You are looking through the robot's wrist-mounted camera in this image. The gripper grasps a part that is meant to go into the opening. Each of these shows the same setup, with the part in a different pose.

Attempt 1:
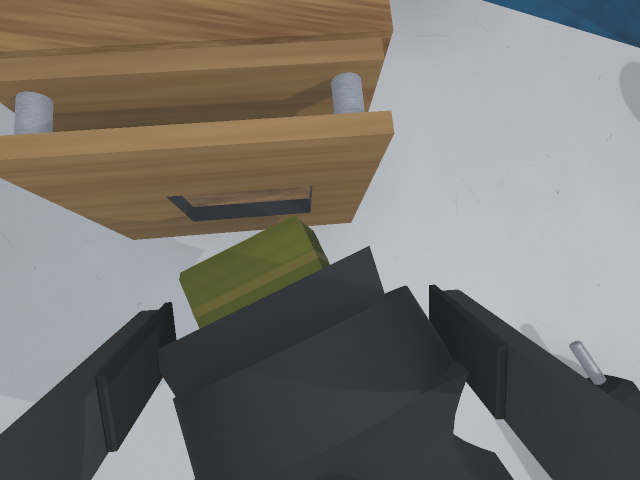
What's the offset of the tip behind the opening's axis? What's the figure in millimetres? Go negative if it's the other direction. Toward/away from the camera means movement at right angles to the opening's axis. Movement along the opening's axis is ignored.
+2.0
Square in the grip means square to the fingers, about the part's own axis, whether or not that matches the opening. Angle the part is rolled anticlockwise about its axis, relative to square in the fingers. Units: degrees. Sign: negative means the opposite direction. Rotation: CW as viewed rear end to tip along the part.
+11

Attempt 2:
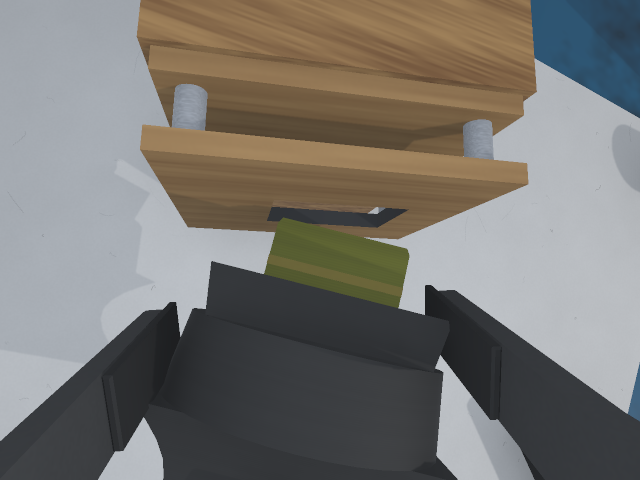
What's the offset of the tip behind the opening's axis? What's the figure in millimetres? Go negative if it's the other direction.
-1.4
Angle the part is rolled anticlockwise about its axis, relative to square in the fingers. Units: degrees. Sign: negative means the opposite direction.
0

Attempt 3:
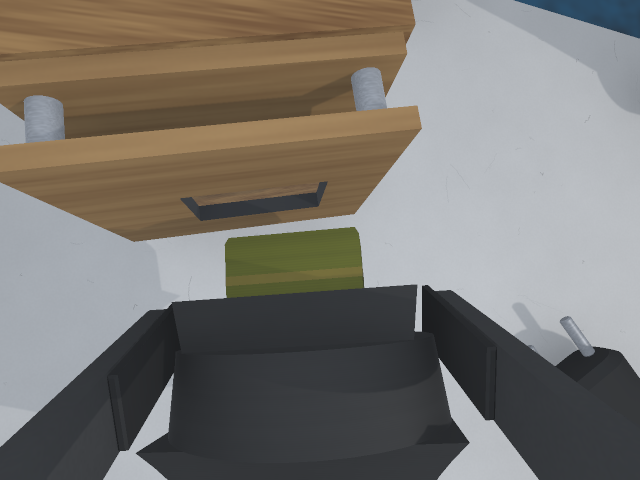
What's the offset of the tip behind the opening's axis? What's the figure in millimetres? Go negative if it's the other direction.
+2.5
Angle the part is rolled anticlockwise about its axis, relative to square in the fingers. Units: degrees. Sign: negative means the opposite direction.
+9

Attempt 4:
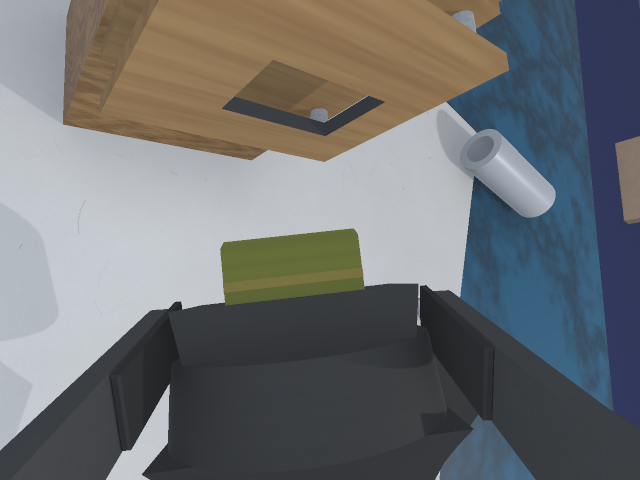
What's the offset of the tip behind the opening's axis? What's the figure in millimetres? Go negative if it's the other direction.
+6.9
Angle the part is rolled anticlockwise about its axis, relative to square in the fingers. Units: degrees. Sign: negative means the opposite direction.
0

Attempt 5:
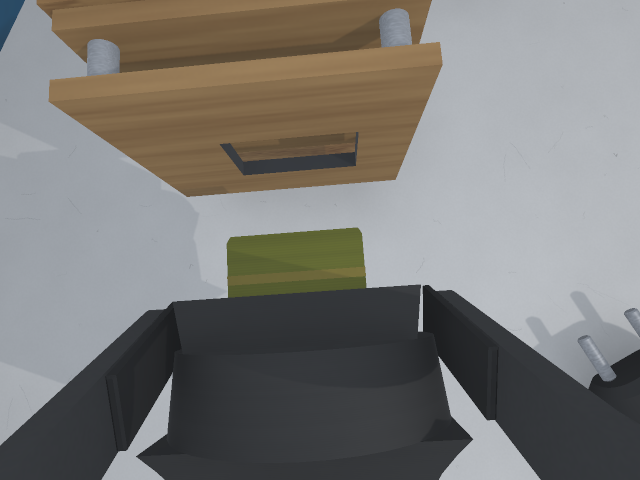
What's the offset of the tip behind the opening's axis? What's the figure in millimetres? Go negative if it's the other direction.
+0.7
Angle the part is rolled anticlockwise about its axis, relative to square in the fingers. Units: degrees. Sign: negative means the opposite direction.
+6

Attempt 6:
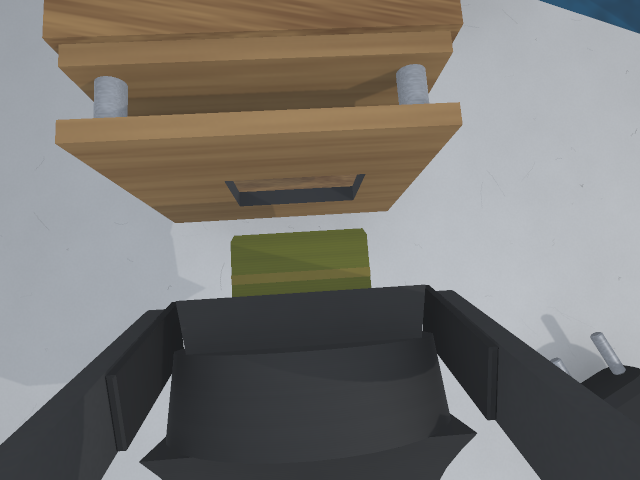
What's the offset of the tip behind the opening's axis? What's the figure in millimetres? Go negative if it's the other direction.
0.0
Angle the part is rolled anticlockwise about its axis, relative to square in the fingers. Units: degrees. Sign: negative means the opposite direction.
0

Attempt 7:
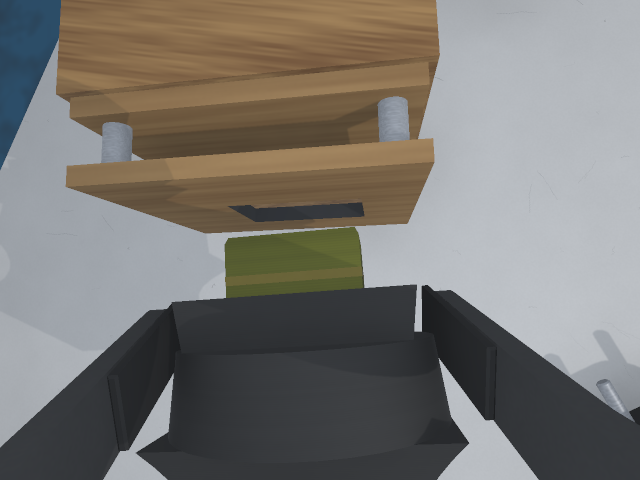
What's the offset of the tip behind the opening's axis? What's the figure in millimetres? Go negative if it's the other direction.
-3.9
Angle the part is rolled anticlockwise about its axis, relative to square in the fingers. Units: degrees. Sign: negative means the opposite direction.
+9
